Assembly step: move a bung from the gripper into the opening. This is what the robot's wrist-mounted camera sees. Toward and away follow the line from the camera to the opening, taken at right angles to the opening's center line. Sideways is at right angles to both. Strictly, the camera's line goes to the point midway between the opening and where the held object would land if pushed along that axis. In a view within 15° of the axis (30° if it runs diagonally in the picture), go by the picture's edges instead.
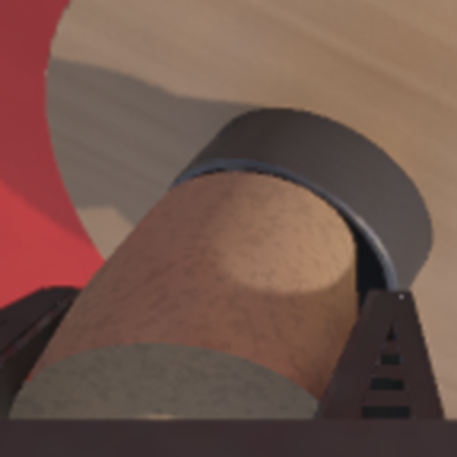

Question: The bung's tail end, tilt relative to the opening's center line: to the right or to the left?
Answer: Right
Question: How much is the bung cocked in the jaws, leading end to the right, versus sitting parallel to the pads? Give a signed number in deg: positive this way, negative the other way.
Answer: 0.0
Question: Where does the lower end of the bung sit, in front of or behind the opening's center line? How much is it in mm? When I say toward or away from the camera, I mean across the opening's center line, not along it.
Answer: In front, 8 mm
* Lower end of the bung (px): (252, 247)
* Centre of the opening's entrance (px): (279, 258)
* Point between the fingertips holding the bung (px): (231, 322)
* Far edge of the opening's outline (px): (238, 310)
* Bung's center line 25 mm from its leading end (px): (192, 416)
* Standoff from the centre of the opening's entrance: 6 mm
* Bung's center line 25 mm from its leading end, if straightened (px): (123, 410)
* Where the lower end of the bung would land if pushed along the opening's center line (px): (277, 215)
